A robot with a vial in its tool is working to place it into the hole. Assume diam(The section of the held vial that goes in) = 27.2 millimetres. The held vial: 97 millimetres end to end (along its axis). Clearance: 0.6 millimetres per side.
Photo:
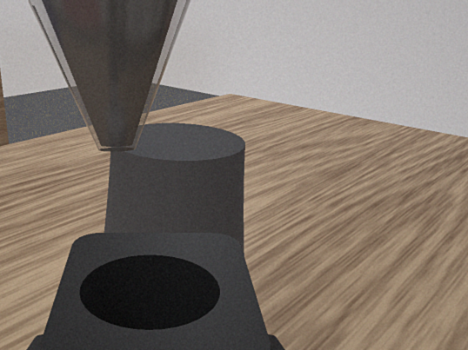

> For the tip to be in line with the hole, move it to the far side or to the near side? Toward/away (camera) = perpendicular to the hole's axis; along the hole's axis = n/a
Near side
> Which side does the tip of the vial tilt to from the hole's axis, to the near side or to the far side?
Near side
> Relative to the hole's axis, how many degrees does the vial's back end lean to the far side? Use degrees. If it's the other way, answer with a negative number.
10.2
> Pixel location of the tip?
(116, 149)
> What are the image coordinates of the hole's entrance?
(149, 287)
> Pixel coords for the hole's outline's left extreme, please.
(79, 289)
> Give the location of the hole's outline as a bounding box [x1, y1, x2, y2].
[79, 255, 219, 329]
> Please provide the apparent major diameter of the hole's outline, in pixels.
140
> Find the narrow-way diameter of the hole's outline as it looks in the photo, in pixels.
75
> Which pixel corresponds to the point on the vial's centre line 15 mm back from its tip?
(113, 62)
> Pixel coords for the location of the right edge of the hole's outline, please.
(219, 286)
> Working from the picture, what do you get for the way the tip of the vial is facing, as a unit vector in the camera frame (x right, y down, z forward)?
[0.02, 0.95, 0.32]
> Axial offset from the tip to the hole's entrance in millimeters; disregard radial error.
27.5 mm
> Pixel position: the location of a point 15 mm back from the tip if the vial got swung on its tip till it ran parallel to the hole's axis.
(113, 63)
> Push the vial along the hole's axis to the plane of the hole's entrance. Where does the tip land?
(121, 277)
